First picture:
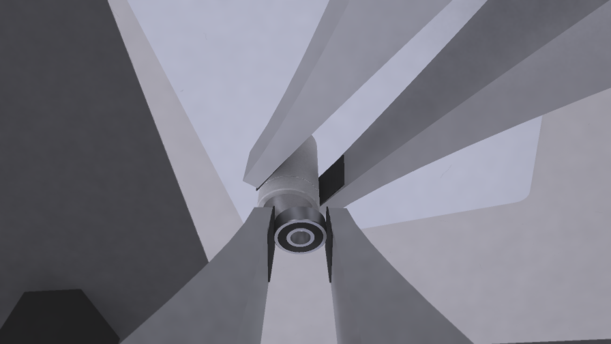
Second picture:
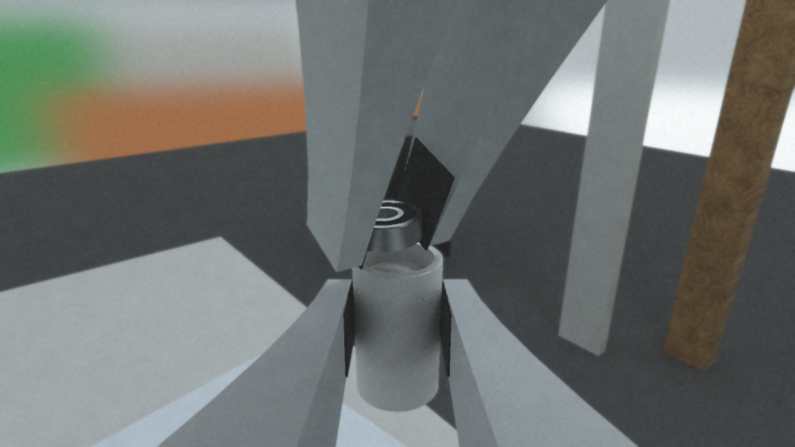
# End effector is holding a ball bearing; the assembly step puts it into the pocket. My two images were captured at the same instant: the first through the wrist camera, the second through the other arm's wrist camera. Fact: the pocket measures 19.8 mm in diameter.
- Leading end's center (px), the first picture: (299, 224)
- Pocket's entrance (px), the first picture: (288, 212)
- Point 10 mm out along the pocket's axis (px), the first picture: (287, 232)
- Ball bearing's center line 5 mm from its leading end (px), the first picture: (300, 235)
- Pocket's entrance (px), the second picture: (397, 256)
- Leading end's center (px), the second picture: (385, 235)
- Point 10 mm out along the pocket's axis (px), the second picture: (397, 221)
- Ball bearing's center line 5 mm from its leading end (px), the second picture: (384, 217)
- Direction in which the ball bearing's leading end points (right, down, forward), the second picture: [0.04, 0.92, 0.38]
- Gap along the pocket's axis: 7.4 mm
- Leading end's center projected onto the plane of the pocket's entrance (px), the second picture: (385, 261)
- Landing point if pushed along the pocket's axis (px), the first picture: (300, 210)
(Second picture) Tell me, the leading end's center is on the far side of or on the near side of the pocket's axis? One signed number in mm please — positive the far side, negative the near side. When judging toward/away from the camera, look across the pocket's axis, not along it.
-3.4
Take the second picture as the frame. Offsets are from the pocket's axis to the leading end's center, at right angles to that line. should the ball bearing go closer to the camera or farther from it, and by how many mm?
farther from the camera, 3.4 mm
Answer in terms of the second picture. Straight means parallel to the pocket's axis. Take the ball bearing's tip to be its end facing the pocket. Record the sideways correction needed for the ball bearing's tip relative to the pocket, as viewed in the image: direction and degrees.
Left, 2°
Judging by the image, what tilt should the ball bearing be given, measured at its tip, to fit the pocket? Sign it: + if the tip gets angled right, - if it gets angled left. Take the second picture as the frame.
-2°
